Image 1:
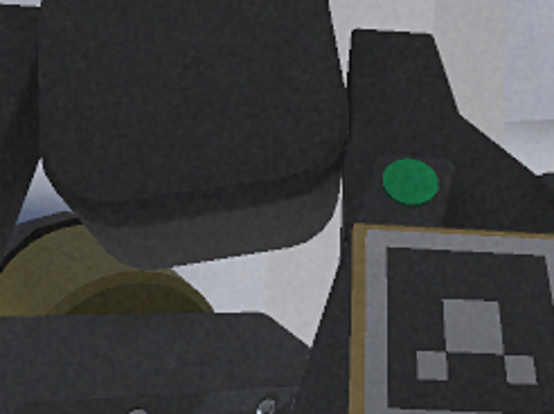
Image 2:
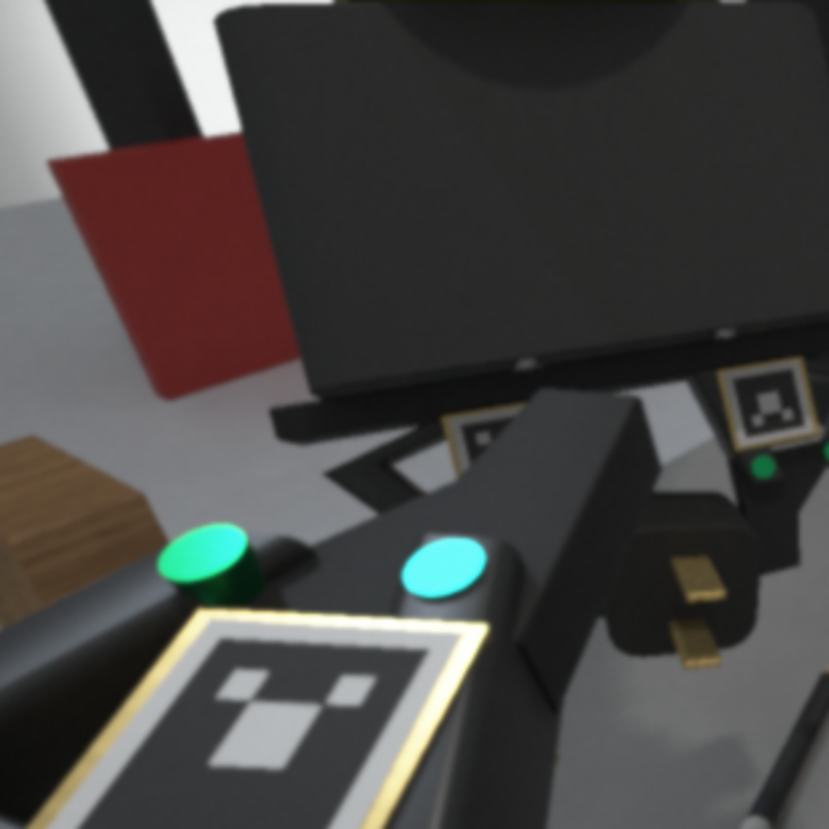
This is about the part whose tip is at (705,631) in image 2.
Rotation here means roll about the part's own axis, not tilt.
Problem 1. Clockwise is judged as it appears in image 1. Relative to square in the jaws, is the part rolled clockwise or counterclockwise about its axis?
counterclockwise

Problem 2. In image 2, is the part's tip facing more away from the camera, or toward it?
toward
